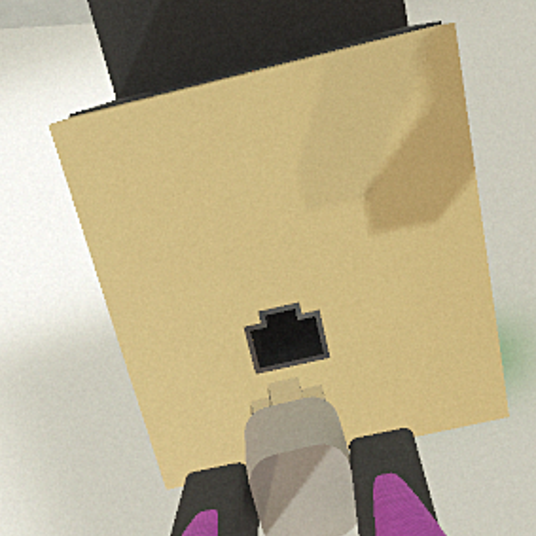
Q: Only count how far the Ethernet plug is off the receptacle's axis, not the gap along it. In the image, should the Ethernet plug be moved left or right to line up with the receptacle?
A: Left

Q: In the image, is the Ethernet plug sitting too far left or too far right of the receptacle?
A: Right

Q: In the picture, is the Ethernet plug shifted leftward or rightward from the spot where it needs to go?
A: It's shifted rightward.

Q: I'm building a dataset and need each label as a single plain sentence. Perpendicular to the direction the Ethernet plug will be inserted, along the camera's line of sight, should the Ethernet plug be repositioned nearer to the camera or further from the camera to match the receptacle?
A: It should be repositioned nearer to the camera.

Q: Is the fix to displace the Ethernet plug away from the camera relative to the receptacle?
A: No

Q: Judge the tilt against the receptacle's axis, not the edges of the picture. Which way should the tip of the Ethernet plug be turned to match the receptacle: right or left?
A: Right
